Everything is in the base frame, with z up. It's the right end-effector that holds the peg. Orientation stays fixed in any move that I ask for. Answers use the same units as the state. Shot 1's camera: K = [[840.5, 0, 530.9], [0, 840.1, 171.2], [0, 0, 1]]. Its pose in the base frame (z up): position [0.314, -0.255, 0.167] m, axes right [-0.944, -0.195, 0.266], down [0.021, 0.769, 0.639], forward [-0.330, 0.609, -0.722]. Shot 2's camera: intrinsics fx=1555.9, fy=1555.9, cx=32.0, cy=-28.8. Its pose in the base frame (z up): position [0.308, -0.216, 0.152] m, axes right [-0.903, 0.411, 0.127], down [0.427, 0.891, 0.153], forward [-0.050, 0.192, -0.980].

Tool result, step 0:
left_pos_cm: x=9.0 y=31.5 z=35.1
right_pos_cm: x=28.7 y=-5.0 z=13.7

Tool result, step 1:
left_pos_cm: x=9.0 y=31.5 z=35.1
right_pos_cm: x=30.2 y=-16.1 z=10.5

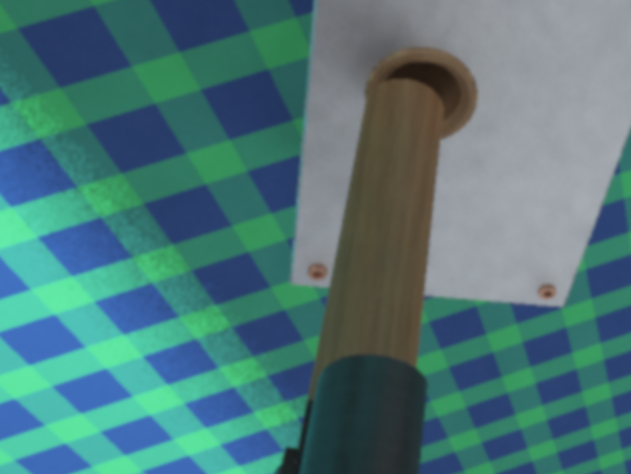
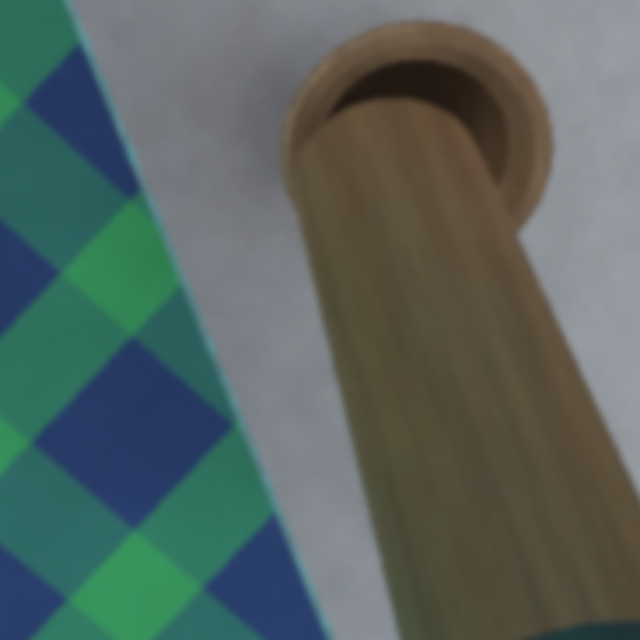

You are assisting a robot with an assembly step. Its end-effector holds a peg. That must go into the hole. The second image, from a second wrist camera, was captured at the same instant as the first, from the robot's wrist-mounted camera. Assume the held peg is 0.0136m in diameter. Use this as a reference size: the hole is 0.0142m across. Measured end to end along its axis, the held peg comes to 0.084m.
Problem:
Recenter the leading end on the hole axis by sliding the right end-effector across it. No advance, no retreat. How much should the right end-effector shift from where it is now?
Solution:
x=-0.3 y=0.1 z=0.1

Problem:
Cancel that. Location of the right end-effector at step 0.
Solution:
x=28.7 y=-5.0 z=13.7

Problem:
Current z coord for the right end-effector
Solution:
10.5 cm
